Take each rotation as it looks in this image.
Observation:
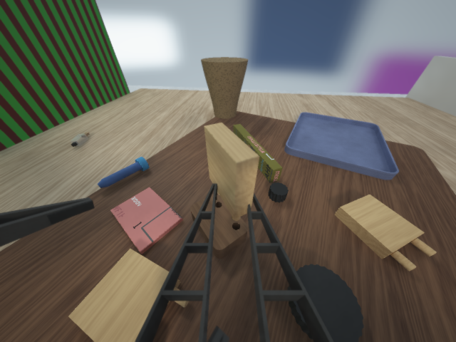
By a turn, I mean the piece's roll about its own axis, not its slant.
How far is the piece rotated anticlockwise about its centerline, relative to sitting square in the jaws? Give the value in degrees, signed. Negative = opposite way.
26
